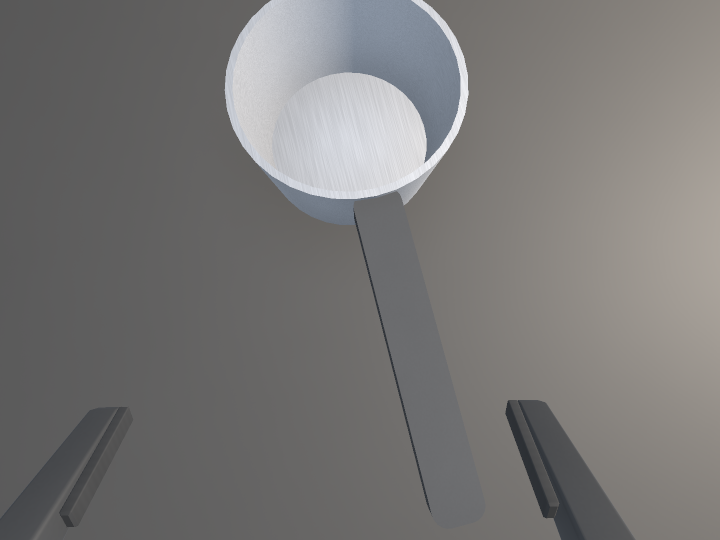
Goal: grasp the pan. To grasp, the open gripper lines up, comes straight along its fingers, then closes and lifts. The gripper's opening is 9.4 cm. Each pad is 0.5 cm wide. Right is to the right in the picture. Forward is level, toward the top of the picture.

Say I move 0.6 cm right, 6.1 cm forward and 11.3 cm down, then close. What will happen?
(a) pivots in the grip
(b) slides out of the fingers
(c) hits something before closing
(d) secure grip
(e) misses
a
